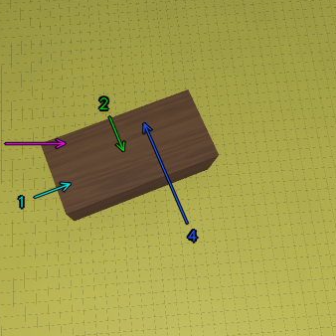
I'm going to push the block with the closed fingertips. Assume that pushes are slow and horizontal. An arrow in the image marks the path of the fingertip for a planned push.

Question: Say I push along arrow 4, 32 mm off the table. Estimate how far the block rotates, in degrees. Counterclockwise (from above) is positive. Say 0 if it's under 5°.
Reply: 38
